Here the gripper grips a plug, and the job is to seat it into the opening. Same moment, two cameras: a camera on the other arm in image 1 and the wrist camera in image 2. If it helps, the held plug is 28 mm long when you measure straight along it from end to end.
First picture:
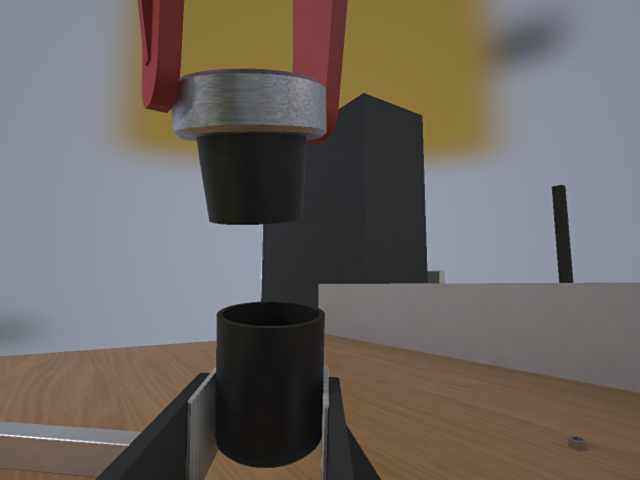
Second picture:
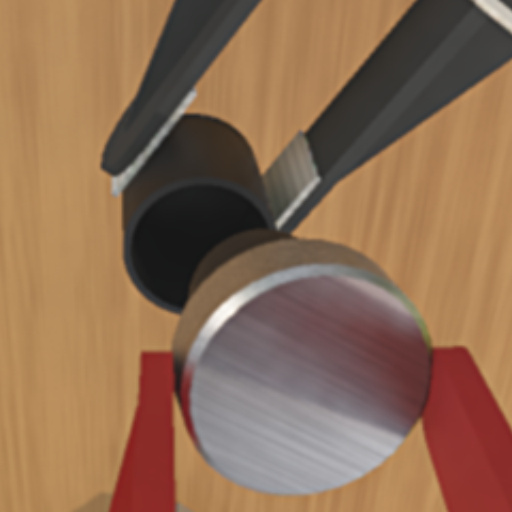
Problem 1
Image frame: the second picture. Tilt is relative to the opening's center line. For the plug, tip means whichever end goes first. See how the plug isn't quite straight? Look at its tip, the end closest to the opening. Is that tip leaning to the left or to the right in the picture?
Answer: Left
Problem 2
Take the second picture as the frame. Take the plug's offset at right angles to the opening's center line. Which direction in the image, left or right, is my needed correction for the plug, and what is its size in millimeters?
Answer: Left, 7.3 mm
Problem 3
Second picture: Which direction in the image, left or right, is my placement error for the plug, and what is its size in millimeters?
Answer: Right, 7.3 mm
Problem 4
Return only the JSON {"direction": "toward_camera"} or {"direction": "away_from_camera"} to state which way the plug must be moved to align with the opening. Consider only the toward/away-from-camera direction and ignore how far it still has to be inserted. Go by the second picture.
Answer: {"direction": "away_from_camera"}
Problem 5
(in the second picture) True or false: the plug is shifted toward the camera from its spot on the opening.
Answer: True
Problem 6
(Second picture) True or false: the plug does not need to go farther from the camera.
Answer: False
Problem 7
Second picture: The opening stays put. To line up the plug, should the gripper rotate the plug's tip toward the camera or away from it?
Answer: Rotate the tip 4° toward the camera.
